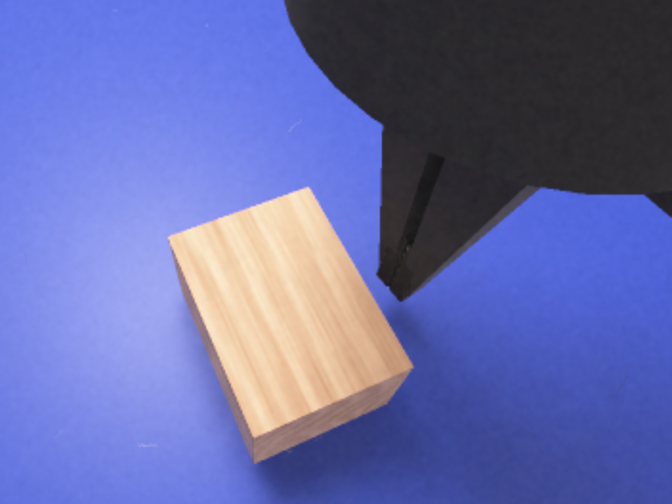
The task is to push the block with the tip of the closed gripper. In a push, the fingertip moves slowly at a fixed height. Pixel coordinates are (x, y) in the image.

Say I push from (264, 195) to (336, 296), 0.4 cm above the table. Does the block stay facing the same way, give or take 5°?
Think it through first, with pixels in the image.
In the image, it goes mostly down.
The center of mass is at (281, 323). Projected to the push's height, it's at (279, 340).
The push's line passes right of the center of mass.
Pushing down, right of the center of mass, turns it clockwise.
Answer: No.
